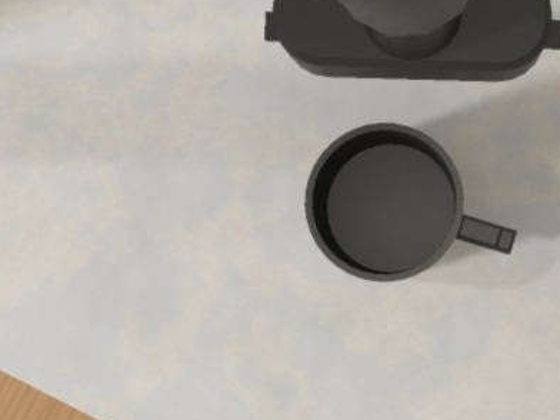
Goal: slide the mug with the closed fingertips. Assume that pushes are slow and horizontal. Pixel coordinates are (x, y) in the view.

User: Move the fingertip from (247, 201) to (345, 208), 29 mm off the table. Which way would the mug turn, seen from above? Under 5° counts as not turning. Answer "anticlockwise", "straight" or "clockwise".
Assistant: straight
